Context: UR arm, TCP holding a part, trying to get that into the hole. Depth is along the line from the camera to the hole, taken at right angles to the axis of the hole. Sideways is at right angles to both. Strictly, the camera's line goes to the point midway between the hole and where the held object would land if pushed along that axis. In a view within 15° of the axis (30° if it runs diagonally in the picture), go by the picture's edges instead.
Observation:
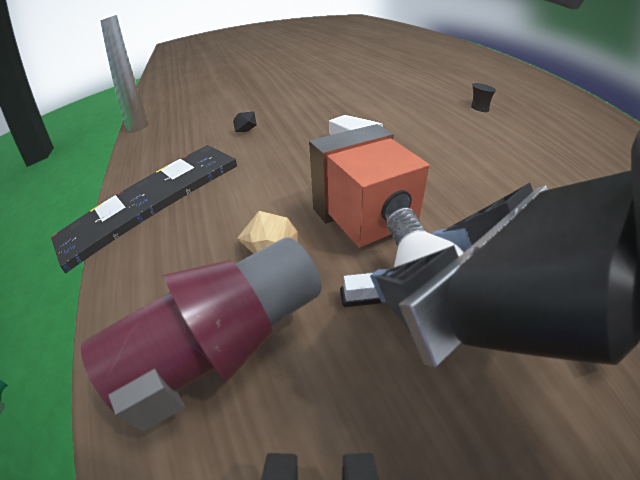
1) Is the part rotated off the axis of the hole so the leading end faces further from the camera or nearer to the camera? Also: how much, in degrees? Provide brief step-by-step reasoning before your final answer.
Leading end at x=400, y=218
20 mm back along its center line: x=415, y=247
If it were straight, that would be at x=424, y=241
The difference has a component of 1.1 px nearer to the camera
At about 0.95 px/mm, that's 1.1 / 0.95 = 1.2 mm
Its rear end leans asin(1.2 / 20) = 3° that way, so its leading end points further from the camera
Final answer: Further, 3°
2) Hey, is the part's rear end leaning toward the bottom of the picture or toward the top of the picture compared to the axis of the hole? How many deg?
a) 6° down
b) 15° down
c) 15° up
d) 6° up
b
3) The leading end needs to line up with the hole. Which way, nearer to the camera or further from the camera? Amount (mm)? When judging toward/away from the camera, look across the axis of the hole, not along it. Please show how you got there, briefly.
Leading end at x=400, y=218, hole at x=397, y=207
Gap along the axis ≈ 8.3 mm
Pushed straight in, it lands at x=391, y=210
Its miss has a component of 3.3 px nearer to the camera
Scale that way ≈ 1.06 px/mm
Offset = 3.3 / 1.06 = 3.1 mm
Final answer: Further, 3.1 mm
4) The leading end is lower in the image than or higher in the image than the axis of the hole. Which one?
Lower
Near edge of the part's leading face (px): x=393, y=212
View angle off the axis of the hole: 55°
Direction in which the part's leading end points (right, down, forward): [-0.25, -0.75, 0.61]
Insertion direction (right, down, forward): [-0.47, -0.60, 0.65]
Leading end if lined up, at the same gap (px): x=407, y=215
